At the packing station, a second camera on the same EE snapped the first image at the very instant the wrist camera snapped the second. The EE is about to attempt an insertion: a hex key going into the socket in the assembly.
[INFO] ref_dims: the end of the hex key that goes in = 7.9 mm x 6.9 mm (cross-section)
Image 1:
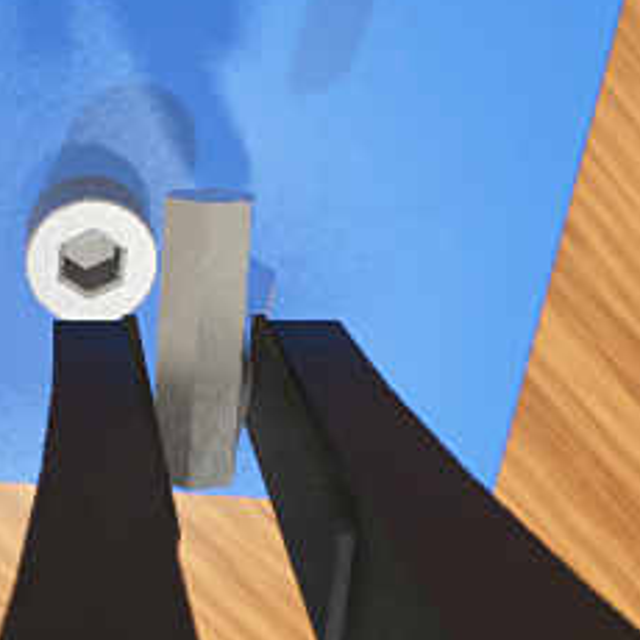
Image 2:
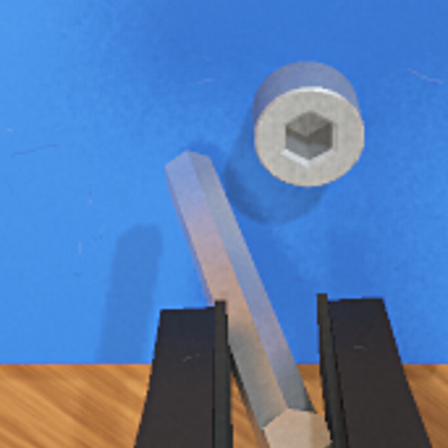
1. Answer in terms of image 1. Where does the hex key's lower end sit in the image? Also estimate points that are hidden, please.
(246, 285)

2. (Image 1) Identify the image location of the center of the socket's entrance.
(91, 264)

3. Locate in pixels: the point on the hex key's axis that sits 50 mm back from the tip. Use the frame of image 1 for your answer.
(204, 405)

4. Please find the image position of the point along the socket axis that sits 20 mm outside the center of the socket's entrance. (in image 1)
(100, 325)

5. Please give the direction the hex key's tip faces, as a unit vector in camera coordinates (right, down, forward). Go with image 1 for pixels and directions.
[0.23, -0.30, 0.93]

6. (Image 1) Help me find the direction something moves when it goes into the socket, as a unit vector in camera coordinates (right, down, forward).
[0.00, -0.45, 0.90]

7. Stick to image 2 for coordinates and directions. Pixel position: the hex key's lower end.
(187, 170)

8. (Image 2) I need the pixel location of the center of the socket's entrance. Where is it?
(309, 139)

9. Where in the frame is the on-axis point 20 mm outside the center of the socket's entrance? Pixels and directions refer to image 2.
(318, 202)

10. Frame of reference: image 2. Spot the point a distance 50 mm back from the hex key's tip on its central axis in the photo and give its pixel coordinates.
(280, 412)

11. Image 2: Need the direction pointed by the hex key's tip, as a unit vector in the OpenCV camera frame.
[-0.26, -0.48, 0.84]

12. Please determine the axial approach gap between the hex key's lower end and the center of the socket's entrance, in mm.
7.6 mm

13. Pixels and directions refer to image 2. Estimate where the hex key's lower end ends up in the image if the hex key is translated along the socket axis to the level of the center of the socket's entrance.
(188, 147)

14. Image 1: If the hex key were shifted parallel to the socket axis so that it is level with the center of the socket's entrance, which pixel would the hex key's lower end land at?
(237, 263)

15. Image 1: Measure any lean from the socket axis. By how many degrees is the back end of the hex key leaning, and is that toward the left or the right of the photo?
10.4°, toward the left.

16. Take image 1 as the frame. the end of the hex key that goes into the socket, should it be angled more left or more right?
left

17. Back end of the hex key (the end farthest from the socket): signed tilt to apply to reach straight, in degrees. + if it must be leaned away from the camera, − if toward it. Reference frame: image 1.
12.2°

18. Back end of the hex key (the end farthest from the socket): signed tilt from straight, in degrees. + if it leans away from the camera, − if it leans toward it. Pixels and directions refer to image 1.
-12.2°

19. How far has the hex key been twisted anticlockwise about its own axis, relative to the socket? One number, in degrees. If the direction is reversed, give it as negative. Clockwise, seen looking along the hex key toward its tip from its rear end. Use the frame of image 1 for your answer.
4.1

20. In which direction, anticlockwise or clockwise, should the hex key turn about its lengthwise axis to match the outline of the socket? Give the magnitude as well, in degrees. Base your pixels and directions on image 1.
clockwise, 4.1 degrees
